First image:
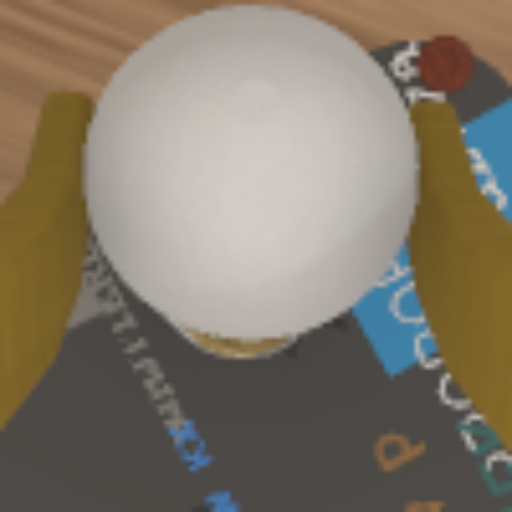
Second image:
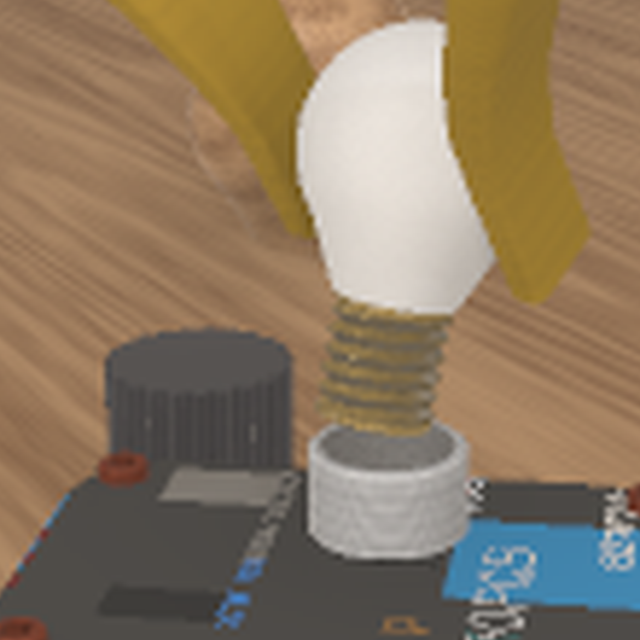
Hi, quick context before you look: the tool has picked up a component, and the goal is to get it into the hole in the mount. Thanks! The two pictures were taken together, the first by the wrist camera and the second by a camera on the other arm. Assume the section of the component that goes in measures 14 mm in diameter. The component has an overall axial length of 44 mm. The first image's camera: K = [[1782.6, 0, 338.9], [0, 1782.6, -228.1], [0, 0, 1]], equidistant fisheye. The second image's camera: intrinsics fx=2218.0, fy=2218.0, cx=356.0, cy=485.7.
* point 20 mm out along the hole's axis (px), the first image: [235, 240]
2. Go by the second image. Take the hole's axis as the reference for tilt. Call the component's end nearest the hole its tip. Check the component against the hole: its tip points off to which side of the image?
Left
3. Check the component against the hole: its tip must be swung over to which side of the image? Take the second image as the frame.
Right
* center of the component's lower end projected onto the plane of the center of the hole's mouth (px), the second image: [372, 453]
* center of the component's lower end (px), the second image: [372, 420]
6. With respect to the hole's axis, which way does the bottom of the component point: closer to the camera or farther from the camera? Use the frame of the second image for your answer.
closer
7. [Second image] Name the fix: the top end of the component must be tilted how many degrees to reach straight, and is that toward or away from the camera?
10 degrees toward the camera
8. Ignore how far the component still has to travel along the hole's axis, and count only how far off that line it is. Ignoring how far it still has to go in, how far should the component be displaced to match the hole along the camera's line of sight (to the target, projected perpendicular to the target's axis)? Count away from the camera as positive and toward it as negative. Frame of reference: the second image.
+3 mm
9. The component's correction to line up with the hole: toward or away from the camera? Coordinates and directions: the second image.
Away
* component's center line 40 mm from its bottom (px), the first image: [254, 126]
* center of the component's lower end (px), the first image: [241, 292]
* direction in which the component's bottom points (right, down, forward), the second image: [-0.18, 0.95, 0.25]
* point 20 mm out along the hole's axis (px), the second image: [388, 278]
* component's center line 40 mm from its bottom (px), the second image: [438, 65]
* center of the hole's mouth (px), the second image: [388, 444]
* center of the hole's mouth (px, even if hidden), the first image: [239, 263]
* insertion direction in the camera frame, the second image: [0.00, 0.91, 0.41]
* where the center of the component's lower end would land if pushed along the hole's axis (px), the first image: [242, 296]
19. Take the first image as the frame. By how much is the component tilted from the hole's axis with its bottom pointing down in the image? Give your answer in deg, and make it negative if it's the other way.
14
